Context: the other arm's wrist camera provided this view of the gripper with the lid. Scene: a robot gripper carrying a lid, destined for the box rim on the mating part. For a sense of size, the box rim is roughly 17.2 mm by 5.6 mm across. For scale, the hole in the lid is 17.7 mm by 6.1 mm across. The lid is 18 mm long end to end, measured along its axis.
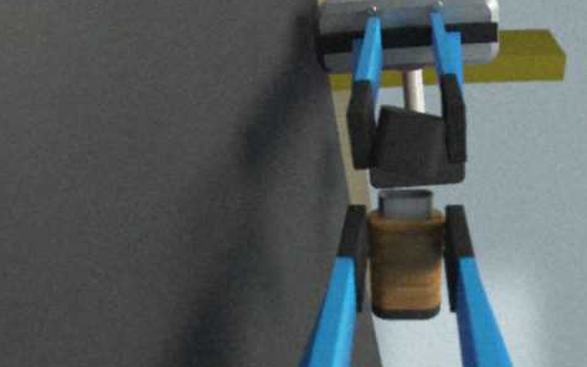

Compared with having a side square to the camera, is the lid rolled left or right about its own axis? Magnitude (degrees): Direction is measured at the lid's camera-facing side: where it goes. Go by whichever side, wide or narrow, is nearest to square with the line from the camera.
Right, 1°
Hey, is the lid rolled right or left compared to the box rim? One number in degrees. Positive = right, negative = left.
-3
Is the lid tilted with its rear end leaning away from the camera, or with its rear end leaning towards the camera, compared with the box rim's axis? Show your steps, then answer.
If it were straight, the lid would be seen about 64° from end-on
It's seen about 74° from end-on
Its rear end leans 74 - 64 = 10° away from the camera, so its leading end points towards the camera
Answer: Away
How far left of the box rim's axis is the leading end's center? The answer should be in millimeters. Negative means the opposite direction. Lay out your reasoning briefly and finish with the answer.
Leading end at [401, 170], box rim at [405, 193]
Gap along the axis ≈ 5.7 mm
Pushed straight on, it lands at [401, 186]
Its miss has a component of 4.0 px left
Scale that way ≈ 3.24 px/mm
Offset = 4.0 / 3.24 = 1.2 mm
Answer: 1.2
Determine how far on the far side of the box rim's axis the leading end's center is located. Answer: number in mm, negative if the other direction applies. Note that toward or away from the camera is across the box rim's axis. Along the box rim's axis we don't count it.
4.5
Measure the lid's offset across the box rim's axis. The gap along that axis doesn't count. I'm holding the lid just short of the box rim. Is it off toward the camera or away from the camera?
It's off away from the camera.
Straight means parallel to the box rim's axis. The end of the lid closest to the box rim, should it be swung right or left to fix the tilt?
It should be swung right.
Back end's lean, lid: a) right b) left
a
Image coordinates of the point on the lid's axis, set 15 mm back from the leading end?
[412, 123]
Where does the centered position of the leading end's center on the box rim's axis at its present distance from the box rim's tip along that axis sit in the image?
[405, 176]
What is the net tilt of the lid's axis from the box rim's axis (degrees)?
16°
